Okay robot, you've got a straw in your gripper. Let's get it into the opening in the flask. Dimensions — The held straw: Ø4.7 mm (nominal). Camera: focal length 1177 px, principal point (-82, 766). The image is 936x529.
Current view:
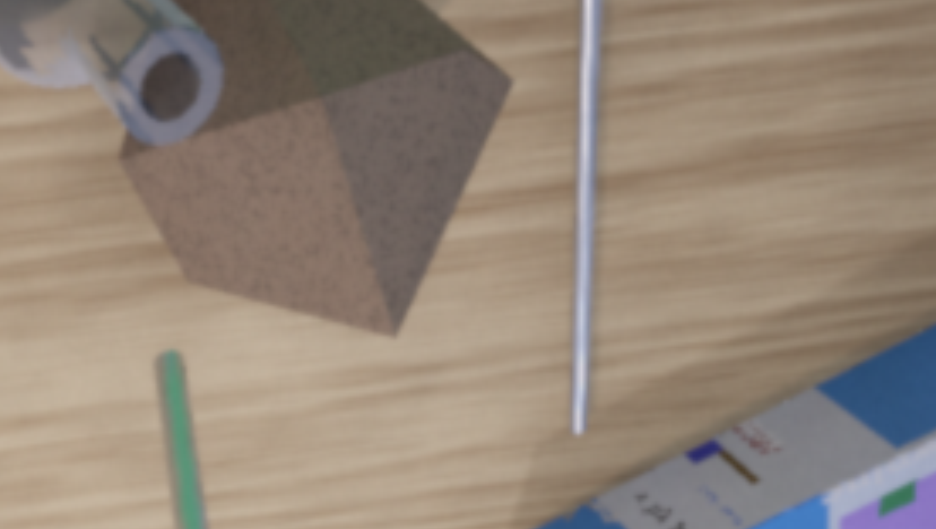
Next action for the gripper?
Tilt the straw's tail end 8° right and 14° up in the image, pivoting on its leading end. Move the straw 2.0 mm right and 30.8 mm up in the image. Then push it straight in.
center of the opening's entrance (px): (170, 88)
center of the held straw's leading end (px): (168, 362)
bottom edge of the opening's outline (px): (165, 122)
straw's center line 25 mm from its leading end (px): (185, 486)
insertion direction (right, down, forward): [-0.14, -0.71, 0.69]
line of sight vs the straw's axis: 42°
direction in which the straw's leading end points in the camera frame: [0.01, -0.87, 0.50]
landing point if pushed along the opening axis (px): (129, 297)
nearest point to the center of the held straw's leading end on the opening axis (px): (219, 141)
